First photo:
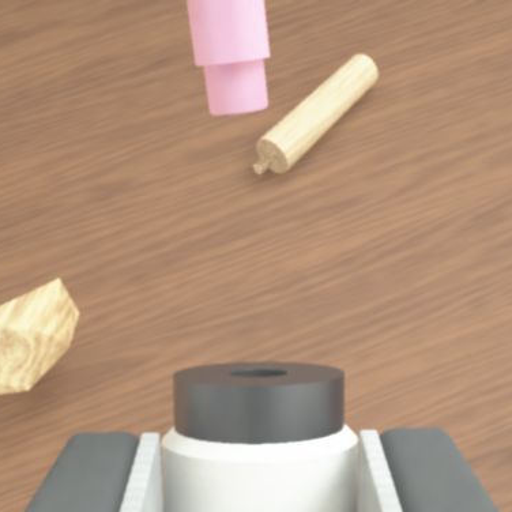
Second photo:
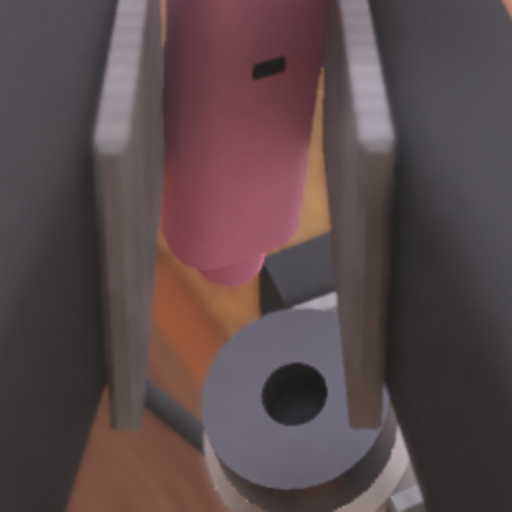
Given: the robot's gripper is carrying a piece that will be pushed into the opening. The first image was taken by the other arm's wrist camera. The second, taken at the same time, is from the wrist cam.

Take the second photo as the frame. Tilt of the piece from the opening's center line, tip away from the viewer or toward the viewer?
Away
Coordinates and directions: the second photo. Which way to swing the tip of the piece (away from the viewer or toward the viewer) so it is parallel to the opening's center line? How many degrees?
Toward, 5°
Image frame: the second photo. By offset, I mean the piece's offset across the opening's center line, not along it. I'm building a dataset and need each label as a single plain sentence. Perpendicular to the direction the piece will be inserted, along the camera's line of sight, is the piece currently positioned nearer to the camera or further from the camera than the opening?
It is positioned nearer to the camera.
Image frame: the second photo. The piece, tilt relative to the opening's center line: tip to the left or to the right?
Left
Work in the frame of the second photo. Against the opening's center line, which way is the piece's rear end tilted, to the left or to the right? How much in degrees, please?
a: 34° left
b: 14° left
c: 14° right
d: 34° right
c
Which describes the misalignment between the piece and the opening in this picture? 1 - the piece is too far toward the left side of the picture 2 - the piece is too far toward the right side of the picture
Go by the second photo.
1
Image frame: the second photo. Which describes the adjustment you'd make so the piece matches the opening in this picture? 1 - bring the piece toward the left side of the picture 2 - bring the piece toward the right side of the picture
2
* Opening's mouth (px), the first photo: [258, 372]
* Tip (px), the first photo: [239, 110]
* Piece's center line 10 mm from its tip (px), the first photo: [227, 12]
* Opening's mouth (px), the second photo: [294, 393]
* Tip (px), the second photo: [227, 255]
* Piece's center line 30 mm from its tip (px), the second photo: [246, 25]
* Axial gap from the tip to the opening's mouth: 29 mm
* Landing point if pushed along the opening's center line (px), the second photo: [287, 415]
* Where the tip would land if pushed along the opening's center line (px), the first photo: [243, 371]
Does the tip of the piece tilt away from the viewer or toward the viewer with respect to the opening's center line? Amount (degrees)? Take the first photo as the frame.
Away, 13°
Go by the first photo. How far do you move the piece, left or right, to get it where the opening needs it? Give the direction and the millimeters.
2 mm right
